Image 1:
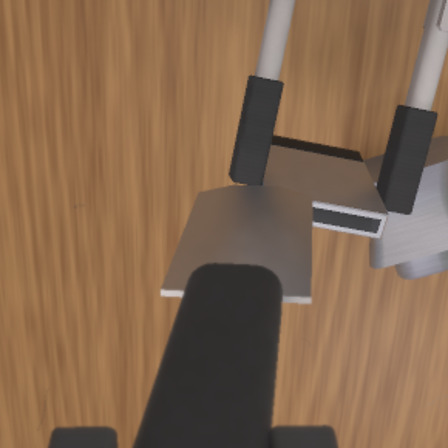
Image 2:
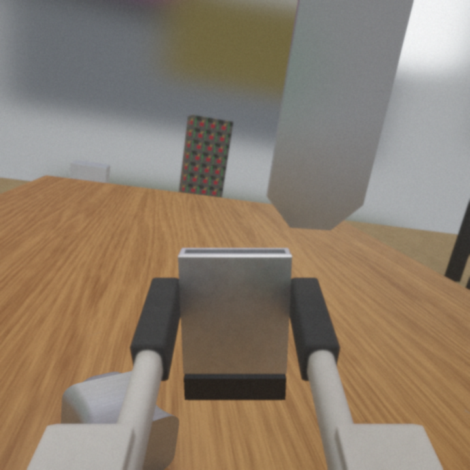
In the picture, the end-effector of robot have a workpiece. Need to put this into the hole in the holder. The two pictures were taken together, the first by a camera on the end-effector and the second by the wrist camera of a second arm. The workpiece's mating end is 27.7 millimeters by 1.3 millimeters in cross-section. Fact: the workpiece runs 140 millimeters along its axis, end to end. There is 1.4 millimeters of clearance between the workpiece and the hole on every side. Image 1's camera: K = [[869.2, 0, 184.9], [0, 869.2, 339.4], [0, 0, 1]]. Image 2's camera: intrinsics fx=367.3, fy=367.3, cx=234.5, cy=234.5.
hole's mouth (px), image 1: (324, 216)
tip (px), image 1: (257, 186)
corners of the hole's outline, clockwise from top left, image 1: (270, 198), (381, 219), (376, 233), (266, 213)
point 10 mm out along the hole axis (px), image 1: (328, 231)
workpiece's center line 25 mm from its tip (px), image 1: (250, 220)
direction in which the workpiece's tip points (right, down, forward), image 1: [0.13, -0.46, 0.88]
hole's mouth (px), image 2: (234, 251)
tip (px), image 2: (310, 228)
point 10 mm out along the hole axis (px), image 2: (234, 219)
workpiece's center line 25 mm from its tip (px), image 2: (329, 135)
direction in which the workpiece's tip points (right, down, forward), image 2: [-0.13, 0.94, 0.32]
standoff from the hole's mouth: 9.3 mm
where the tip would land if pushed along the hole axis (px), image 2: (308, 260)
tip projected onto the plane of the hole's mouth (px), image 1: (255, 173)
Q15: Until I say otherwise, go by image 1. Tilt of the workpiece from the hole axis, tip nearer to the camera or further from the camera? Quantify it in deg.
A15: further, 5°
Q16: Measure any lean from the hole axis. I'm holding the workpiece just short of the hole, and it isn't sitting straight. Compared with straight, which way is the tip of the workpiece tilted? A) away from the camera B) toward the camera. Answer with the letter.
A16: A
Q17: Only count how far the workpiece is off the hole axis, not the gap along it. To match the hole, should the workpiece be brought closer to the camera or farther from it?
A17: Farther
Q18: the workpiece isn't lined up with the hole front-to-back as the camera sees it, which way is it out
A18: forward, toward the camera
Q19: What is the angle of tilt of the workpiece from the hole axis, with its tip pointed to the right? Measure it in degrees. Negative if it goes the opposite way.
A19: 6
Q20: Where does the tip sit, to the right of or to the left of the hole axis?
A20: left
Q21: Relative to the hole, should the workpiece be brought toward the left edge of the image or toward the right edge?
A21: It should be brought toward the right edge.
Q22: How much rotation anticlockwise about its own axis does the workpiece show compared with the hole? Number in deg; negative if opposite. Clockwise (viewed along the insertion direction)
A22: 11
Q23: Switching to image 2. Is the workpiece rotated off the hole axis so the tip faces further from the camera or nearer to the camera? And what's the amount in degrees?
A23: further, 2°
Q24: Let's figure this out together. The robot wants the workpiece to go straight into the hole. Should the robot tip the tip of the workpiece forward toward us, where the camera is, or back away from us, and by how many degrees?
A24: Forward toward us, 2 degrees.
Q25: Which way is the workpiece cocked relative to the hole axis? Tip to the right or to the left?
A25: left
